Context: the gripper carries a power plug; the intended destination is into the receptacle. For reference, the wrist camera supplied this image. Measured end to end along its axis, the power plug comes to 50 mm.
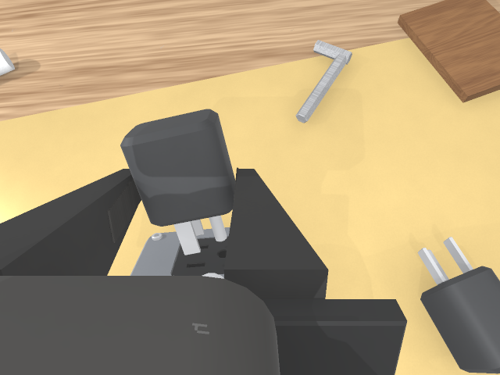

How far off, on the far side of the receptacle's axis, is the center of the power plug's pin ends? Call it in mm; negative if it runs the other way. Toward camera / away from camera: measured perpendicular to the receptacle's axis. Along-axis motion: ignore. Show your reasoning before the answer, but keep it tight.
Tip at [207, 241], receptacle at [210, 254]
Gap along the axis ≈ 9.0 mm
Pushed straight in, it lands at [210, 259]
Its miss has a component of 5.3 px closer to the camera
Scale that way ≈ 1.37 px/mm
Offset = 5.3 / 1.37 = 3.9 mm
Final answer: -3.9

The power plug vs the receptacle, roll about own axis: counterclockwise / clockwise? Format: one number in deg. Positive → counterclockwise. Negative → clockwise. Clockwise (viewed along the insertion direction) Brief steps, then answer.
Across its tip, its midline runs from [187, 245] to [227, 238]
Matched to the receptacle, that would run from [187, 245] to [227, 238]
So it's rolled about 0°
Final answer: 0

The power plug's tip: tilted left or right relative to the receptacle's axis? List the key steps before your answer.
Tip at [207, 241]
50 mm back along its center line: [169, 123]
If it were straight, that would be at [186, 120]
The difference has a component of 17.3 px left
At about 2.93 px/mm, that's 17.3 / 2.93 = 5.9 mm
Its rear end leans asin(5.9 / 50) = 7° that way, so its tip points right
Final answer: Right
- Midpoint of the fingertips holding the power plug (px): [190, 181]
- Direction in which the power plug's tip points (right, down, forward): [0.21, 0.88, 0.42]
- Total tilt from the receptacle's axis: 7°
